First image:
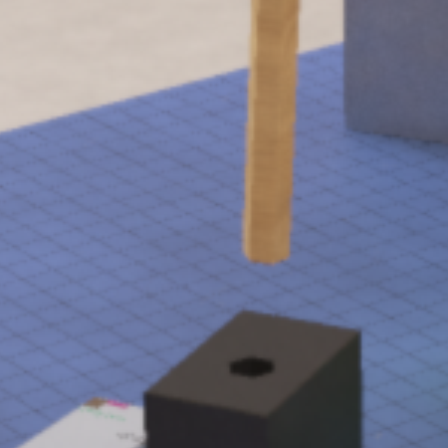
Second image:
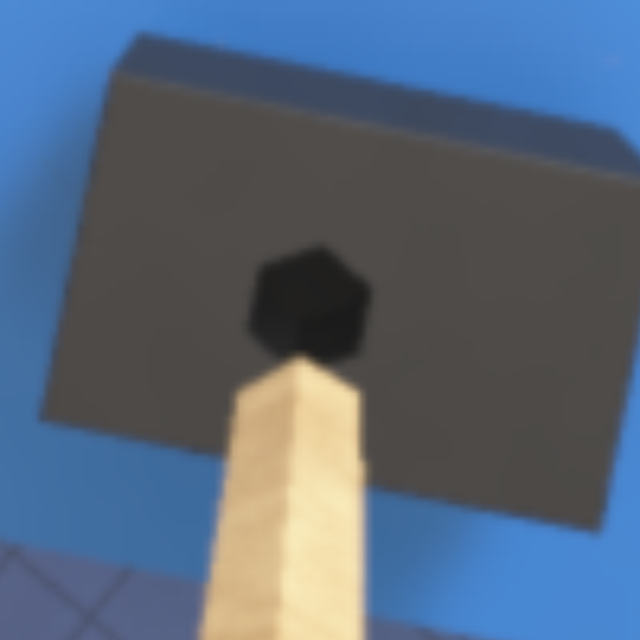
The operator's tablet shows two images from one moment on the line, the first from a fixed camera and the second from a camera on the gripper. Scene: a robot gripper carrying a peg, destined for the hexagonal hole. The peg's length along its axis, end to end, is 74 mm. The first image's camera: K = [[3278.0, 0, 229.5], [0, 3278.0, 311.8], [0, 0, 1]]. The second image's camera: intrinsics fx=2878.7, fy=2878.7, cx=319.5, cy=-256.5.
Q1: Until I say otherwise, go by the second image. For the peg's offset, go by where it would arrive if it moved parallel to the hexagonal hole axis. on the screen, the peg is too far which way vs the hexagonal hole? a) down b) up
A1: a

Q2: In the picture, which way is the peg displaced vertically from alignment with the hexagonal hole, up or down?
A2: Down

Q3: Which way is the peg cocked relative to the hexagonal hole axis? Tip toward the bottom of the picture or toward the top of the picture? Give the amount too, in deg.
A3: Up, 4°

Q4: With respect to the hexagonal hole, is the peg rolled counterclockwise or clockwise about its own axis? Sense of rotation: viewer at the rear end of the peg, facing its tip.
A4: Counterclockwise

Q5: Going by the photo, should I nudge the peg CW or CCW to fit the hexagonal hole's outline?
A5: Nudge it 11° CW.

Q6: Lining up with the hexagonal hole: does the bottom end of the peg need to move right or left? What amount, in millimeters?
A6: Right, 0.7 mm
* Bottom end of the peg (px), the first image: (265, 255)
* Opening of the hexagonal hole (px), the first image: (252, 367)
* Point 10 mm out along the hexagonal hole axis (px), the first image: (250, 319)
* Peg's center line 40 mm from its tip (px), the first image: (273, 55)
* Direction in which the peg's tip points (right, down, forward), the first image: [-0.03, 0.90, 0.43]
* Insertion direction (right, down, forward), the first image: [0.03, 0.91, 0.40]
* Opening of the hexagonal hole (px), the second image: (309, 310)
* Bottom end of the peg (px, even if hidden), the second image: (299, 426)
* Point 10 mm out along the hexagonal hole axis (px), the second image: (309, 334)
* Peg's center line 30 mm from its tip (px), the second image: (288, 578)
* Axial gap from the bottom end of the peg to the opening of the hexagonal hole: 23.5 mm
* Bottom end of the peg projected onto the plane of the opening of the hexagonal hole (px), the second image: (299, 357)
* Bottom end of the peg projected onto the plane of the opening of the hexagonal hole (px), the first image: (268, 370)

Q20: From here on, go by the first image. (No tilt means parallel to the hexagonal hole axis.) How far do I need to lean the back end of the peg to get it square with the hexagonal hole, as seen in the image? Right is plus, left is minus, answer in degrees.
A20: -3°

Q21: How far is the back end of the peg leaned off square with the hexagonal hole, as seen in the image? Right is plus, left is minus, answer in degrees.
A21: 3°

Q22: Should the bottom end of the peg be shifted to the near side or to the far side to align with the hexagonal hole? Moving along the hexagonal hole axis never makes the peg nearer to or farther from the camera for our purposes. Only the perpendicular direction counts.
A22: Far side
